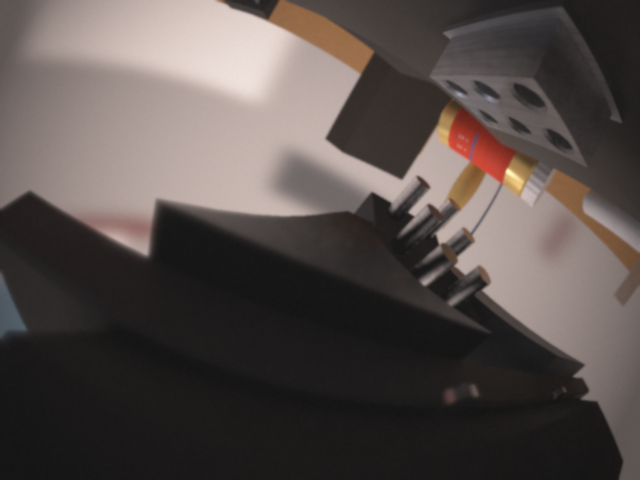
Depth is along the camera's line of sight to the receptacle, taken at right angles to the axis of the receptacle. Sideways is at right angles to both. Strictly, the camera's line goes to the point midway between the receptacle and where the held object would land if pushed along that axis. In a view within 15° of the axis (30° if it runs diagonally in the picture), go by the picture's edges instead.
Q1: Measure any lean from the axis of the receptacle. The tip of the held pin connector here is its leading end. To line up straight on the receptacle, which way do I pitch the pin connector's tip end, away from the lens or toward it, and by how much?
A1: Away from the lens, 11.3°

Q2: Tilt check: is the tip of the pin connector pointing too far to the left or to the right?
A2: right

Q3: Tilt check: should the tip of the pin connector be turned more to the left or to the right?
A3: left

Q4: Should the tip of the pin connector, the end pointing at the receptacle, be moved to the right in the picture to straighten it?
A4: No

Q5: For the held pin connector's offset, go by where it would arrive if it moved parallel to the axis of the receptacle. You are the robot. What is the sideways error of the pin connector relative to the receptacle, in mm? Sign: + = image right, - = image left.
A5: +4.1 mm

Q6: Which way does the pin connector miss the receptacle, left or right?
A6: right

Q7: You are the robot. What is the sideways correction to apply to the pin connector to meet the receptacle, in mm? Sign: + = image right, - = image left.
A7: -4.1 mm
